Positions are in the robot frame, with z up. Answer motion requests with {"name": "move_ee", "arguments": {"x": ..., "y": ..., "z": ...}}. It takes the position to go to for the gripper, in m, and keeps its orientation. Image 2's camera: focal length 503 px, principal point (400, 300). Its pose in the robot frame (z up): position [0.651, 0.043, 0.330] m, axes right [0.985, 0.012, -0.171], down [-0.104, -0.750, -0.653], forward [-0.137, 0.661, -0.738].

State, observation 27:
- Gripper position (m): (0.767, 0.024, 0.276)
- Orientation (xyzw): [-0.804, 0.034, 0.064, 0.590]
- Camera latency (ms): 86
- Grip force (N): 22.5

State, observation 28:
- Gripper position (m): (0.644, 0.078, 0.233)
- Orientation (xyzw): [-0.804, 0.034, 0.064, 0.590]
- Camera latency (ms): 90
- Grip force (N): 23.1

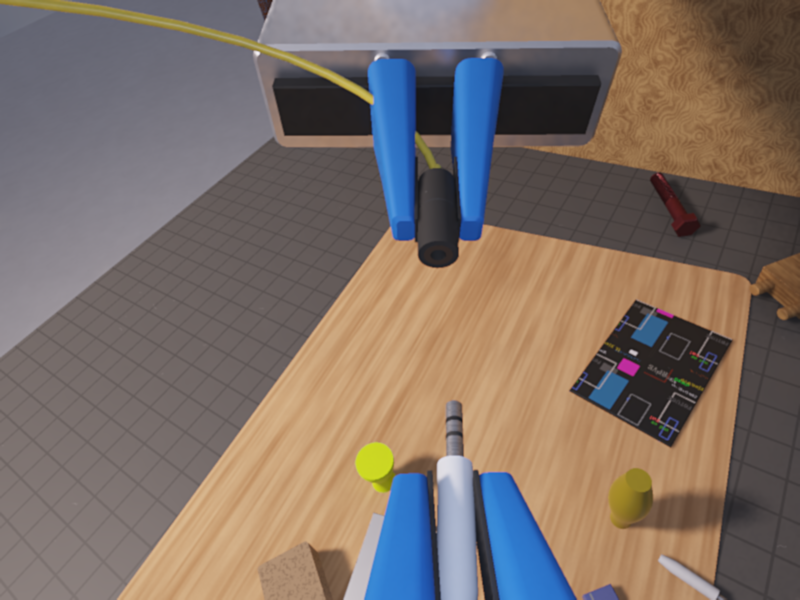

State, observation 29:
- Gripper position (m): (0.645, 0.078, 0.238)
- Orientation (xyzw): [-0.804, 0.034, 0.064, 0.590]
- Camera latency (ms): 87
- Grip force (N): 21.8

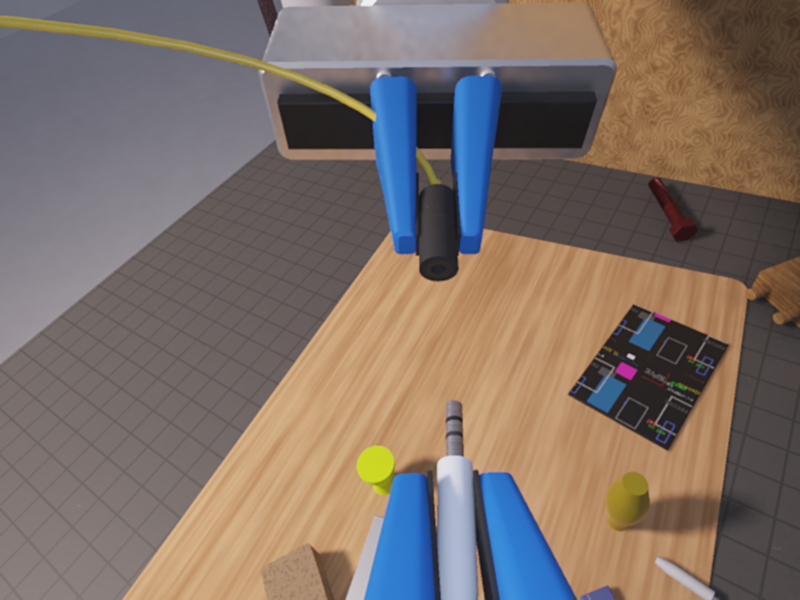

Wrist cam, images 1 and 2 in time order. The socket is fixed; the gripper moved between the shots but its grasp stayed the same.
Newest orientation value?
[-0.804, 0.034, 0.064, 0.590]
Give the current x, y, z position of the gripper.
(0.645, 0.078, 0.238)
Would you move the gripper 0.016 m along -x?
{"name": "move_ee", "arguments": {"x": 0.629, "y": 0.078, "z": 0.238}}
